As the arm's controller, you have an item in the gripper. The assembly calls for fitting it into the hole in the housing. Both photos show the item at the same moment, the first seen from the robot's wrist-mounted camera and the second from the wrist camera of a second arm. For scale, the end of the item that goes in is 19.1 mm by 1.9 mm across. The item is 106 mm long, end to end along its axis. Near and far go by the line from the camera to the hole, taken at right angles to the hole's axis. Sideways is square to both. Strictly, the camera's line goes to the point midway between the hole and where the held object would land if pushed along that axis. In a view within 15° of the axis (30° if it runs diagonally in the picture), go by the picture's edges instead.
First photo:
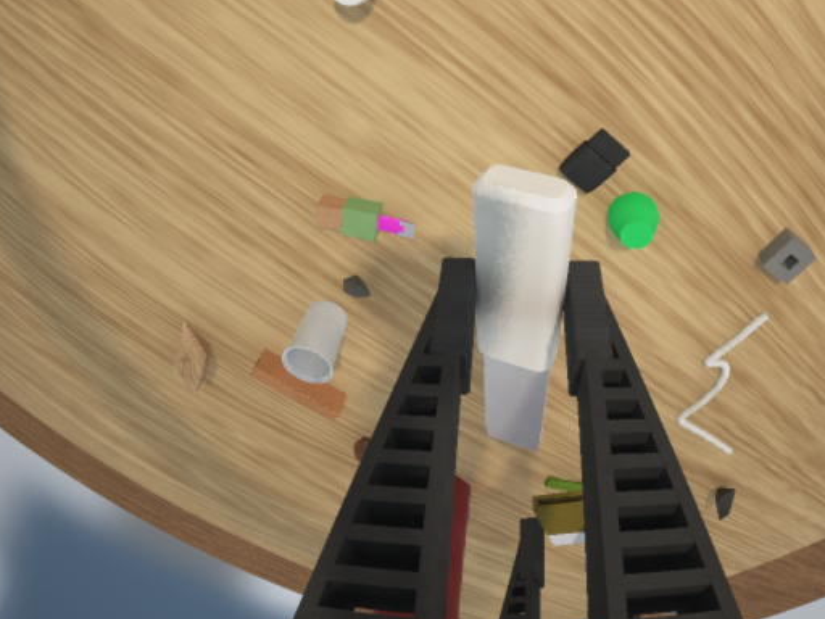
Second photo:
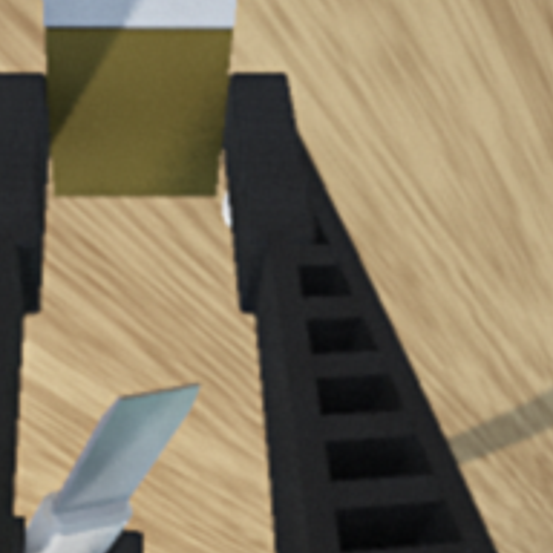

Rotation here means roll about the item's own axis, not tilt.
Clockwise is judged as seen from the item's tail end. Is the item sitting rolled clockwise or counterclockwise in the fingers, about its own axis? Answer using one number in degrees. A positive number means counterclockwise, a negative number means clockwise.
-20.6
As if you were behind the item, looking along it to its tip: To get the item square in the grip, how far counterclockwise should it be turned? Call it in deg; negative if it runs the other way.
20.6
